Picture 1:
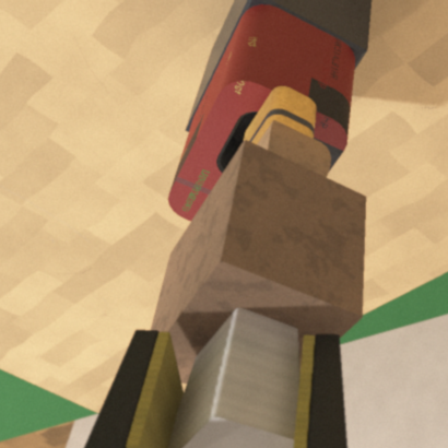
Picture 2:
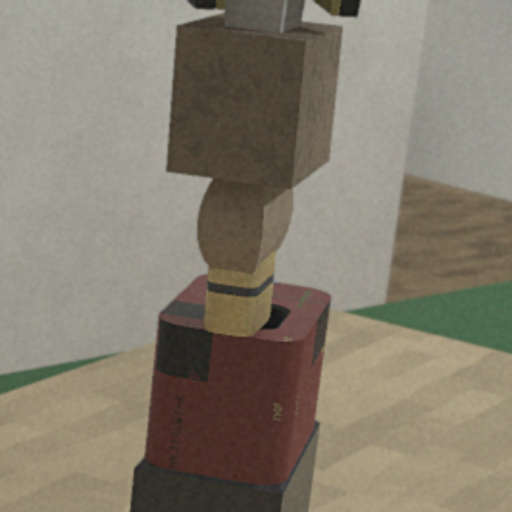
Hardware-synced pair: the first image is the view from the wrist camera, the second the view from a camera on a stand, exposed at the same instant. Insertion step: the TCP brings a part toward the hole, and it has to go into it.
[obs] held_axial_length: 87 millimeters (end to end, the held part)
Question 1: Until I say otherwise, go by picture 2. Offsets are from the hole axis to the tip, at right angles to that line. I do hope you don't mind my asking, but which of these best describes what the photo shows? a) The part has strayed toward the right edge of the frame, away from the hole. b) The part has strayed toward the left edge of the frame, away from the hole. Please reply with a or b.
b
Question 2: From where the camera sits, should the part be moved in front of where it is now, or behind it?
behind
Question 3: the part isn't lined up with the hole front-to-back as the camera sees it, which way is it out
forward, toward the camera
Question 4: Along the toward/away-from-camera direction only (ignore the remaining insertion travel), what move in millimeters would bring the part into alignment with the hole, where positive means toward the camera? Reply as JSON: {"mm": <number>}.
{"mm": -12.5}
